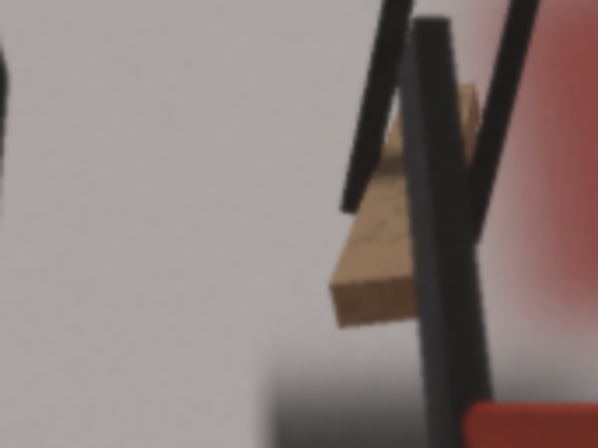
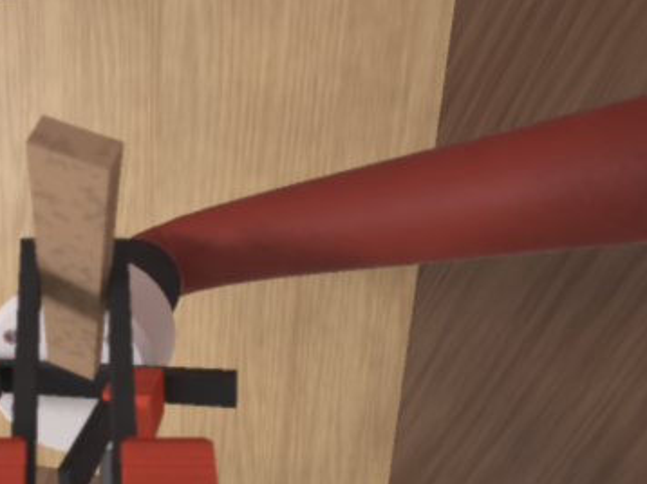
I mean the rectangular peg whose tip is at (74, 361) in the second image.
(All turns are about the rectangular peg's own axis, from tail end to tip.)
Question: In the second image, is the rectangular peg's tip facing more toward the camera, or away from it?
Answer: away

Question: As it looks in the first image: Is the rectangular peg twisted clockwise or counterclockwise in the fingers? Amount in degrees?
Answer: counterclockwise, 24 deg

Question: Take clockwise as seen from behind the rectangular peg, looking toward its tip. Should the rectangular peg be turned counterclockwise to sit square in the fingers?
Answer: yes

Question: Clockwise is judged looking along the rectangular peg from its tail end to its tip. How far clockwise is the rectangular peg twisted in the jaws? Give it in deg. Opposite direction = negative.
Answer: 24
